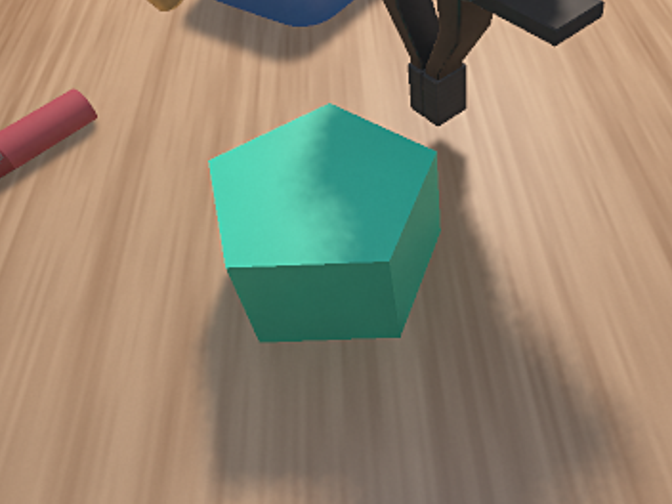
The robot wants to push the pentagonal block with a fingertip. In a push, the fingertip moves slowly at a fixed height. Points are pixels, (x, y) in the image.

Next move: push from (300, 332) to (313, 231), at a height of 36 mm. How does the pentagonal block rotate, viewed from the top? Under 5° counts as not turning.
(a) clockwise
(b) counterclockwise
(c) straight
c
